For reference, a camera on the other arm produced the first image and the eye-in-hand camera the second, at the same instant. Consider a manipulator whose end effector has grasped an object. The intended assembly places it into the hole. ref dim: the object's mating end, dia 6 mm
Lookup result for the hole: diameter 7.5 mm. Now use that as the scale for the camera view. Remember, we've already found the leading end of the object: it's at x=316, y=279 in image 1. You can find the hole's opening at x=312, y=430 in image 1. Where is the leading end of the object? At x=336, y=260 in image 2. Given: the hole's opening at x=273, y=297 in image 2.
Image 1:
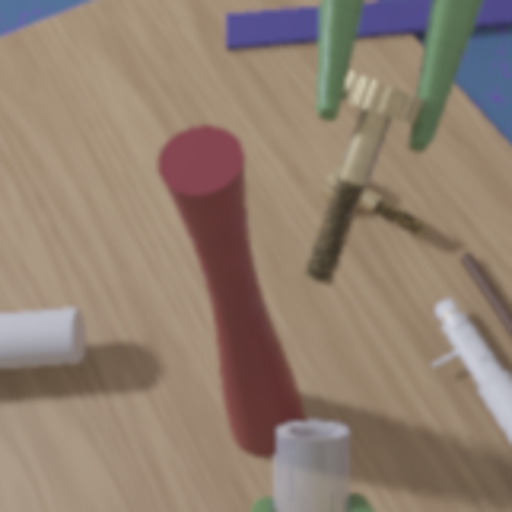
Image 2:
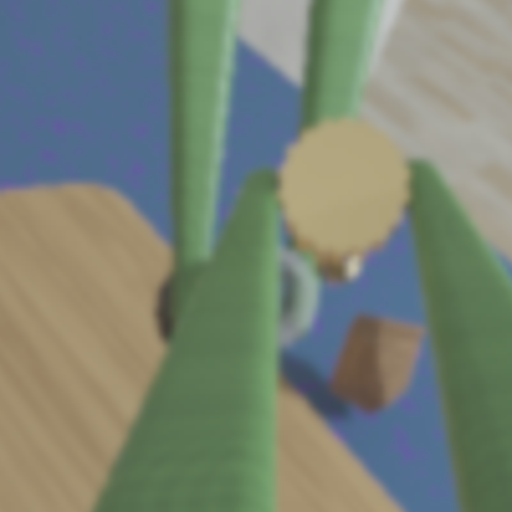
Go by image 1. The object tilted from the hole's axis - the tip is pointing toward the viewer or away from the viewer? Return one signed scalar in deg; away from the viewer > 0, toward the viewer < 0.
7
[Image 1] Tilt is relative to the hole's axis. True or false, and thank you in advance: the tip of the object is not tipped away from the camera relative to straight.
False
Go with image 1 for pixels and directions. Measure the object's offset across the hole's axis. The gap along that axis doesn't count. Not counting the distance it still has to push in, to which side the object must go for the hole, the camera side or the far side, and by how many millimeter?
To the far side, 3 mm.
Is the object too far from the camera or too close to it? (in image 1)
Too close to the camera, by 3 mm.
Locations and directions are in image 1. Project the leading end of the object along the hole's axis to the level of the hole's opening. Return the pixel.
x=314, y=434
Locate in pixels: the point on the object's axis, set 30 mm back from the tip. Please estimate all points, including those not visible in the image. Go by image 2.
x=342, y=200
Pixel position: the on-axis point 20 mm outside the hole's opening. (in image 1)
x=314, y=318
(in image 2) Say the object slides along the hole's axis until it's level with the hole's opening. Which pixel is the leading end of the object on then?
x=274, y=273
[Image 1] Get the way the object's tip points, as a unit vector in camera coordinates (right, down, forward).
[-0.34, 0.94, 0.02]
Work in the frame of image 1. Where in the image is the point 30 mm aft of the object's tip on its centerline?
x=373, y=122
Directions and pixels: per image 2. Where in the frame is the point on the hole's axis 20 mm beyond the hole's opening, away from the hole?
x=317, y=290
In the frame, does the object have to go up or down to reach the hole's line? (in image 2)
It has to go down in the frame.
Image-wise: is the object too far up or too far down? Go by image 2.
Too far up
